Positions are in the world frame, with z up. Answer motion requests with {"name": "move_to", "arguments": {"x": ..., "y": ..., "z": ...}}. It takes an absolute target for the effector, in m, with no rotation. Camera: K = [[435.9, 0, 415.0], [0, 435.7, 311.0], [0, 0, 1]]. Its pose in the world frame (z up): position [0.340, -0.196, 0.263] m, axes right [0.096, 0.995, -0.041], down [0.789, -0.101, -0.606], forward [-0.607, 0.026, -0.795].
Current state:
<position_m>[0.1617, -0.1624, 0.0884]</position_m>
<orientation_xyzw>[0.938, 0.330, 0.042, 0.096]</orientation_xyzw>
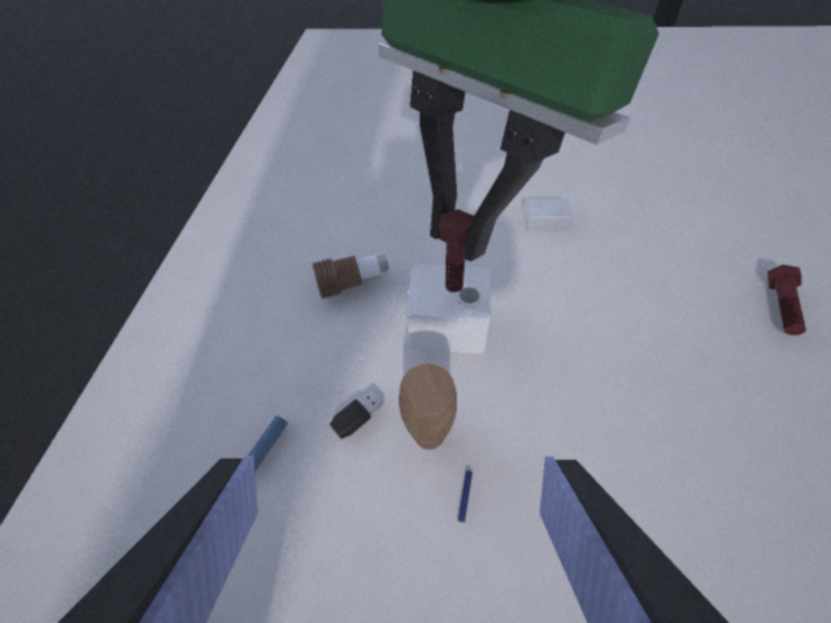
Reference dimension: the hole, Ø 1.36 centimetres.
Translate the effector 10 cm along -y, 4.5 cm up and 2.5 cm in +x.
{"name": "move_to", "arguments": {"x": 0.1867, "y": -0.2624, "z": 0.1334}}
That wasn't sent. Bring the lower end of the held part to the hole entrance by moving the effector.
{"name": "move_to", "arguments": {"x": 0.1640, "y": -0.1524, "z": 0.0803}}
